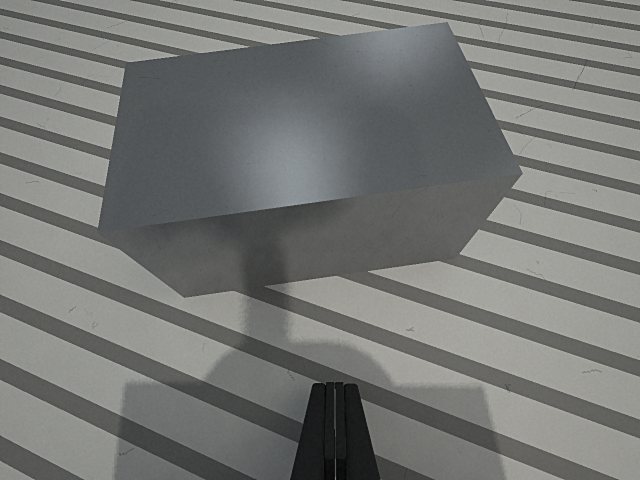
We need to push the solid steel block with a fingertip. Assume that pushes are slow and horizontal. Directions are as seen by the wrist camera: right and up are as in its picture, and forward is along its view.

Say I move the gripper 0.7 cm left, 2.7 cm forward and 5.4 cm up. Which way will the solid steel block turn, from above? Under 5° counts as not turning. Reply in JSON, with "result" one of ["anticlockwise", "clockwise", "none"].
{"result": "none"}
